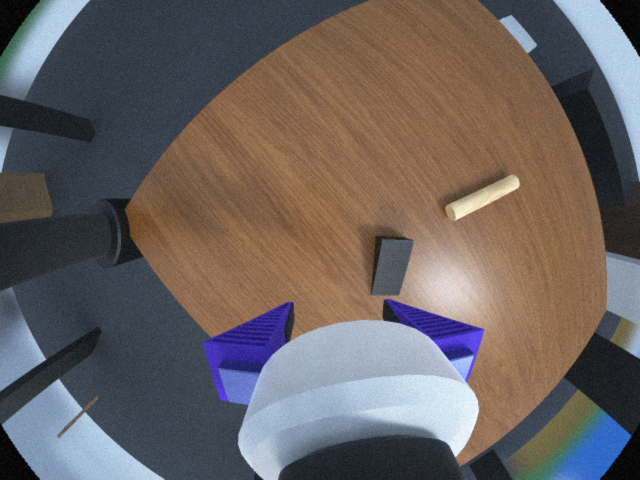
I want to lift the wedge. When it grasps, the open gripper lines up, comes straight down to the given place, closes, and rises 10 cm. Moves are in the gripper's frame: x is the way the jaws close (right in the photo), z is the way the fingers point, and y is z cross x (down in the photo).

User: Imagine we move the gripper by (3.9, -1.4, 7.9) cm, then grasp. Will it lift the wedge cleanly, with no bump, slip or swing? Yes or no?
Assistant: No
